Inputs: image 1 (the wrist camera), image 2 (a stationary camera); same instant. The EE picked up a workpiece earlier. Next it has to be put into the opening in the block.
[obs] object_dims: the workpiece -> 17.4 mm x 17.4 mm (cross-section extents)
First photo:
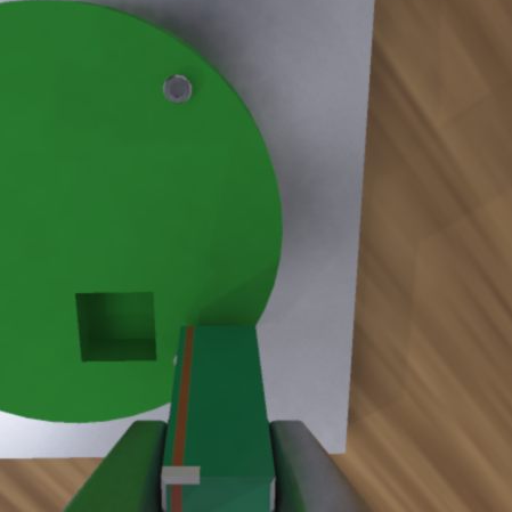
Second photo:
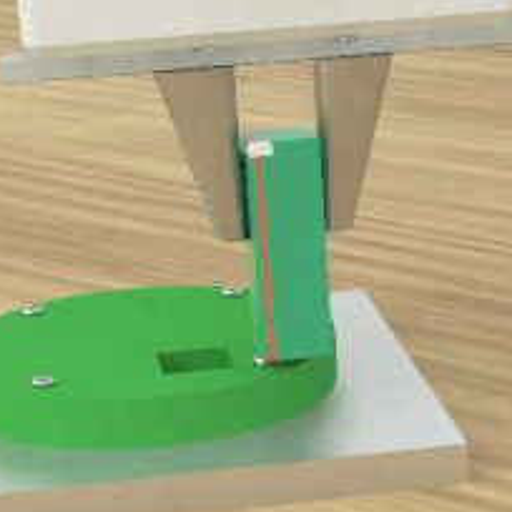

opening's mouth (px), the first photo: [116, 327]
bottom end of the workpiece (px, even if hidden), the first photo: [218, 358]
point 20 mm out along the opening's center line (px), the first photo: [103, 372]
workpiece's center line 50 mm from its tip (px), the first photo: [218, 506]
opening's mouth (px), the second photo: [195, 360]
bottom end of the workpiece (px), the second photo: [293, 350]
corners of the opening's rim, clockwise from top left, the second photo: [156, 353], [227, 346], [236, 367], [163, 374]
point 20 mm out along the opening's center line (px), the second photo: [190, 283]
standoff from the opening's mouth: 2 mm
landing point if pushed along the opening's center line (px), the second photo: [294, 359]
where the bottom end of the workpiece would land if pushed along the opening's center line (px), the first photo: [218, 353]
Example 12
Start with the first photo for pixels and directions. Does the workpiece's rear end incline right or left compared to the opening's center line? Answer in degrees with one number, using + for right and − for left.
-1
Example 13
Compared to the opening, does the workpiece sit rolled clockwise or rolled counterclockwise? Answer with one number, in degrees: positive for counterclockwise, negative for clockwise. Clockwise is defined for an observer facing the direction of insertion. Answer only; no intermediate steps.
-1
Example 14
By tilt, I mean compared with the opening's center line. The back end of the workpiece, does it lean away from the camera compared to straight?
No
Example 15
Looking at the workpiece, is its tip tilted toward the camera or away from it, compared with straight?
away
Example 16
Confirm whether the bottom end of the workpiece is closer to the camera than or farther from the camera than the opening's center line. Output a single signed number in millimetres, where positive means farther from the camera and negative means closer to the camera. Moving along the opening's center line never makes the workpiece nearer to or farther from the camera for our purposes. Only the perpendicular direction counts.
4
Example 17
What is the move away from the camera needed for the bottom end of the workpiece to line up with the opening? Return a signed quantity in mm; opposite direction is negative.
-4
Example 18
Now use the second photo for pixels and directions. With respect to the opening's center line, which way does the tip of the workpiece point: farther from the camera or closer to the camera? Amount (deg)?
closer, 2 degrees
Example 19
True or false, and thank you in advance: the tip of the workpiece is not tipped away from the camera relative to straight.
True
